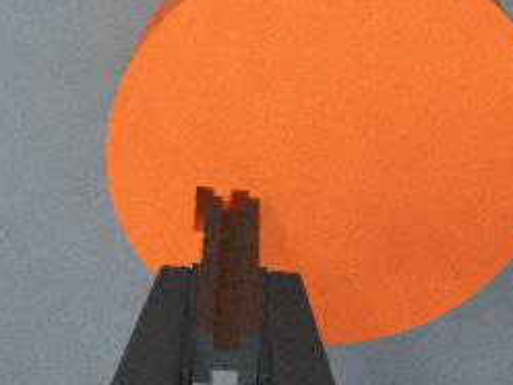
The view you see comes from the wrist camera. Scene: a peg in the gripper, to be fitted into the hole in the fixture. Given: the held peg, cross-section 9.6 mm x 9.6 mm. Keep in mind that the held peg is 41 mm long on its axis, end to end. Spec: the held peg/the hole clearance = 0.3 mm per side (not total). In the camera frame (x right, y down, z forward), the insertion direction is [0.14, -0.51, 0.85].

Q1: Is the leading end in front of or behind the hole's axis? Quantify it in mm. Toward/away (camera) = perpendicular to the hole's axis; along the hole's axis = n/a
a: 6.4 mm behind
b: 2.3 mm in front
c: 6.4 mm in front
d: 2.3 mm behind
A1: b
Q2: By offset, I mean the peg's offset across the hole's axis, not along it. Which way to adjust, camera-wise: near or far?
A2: Far.
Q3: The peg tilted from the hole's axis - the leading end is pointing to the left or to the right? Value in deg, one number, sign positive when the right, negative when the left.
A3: -1
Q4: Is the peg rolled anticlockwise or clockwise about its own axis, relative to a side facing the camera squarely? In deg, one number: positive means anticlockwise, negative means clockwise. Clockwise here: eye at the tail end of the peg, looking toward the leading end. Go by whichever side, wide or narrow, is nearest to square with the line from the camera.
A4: 0
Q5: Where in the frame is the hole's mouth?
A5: (221, 211)
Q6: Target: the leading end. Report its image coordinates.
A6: (232, 219)
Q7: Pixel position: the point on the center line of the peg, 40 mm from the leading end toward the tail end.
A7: (225, 358)
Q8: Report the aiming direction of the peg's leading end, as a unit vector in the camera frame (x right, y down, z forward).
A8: [0.12, -0.52, 0.84]
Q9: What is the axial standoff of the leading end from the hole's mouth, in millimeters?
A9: 6.4 mm
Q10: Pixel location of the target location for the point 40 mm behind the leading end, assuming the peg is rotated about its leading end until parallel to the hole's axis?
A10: (219, 354)
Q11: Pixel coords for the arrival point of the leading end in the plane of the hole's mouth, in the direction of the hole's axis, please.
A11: (234, 202)
